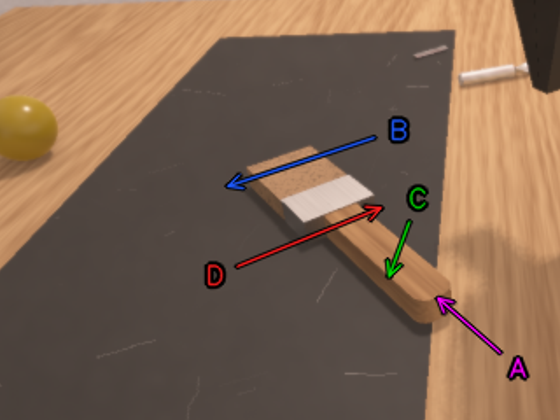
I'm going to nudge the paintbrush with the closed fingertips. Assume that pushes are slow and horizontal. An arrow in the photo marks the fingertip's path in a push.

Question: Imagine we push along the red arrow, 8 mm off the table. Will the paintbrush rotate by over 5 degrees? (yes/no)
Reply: yes
